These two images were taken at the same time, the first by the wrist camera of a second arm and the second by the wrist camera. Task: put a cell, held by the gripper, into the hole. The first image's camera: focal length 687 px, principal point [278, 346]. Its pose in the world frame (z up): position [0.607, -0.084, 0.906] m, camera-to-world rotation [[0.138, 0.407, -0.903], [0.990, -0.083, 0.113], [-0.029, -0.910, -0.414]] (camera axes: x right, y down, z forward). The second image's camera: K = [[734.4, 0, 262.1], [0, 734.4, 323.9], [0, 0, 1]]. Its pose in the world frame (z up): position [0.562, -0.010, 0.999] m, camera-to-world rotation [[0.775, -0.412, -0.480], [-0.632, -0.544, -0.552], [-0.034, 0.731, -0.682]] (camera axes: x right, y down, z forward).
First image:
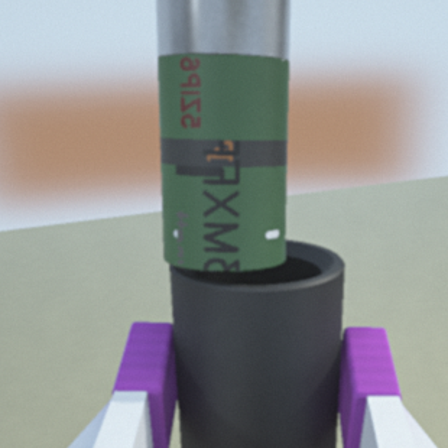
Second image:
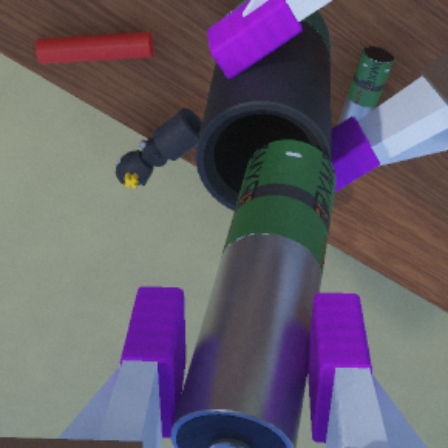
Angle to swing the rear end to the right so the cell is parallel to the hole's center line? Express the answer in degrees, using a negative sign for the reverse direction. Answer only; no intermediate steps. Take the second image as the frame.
6

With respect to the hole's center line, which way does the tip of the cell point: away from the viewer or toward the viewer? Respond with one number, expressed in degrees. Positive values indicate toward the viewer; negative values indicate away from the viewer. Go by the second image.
3

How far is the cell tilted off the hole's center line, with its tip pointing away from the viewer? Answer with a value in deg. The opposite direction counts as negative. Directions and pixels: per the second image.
-3

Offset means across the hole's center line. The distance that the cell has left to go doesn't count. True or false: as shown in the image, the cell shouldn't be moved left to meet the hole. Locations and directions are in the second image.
False

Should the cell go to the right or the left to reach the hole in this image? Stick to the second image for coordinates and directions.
The left

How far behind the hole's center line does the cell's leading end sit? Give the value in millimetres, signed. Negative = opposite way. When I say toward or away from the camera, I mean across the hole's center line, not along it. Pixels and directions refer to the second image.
1.9

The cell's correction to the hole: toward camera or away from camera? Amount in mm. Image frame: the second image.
Toward camera, 1.9 mm.
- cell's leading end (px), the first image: [224, 260]
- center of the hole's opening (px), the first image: [257, 260]
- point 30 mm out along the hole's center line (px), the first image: [255, 52]
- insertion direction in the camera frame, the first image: [0.00, 0.91, 0.41]
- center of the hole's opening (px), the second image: [263, 164]
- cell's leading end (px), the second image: [291, 177]
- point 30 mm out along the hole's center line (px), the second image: [253, 261]
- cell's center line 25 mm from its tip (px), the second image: [272, 261]
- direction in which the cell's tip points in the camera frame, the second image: [0.16, -0.73, 0.66]
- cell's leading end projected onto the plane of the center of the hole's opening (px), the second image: [291, 174]
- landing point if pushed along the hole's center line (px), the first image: [224, 267]

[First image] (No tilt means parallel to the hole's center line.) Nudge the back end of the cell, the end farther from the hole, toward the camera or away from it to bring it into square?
Toward the camera

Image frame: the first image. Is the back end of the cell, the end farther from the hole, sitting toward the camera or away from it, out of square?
Away from it
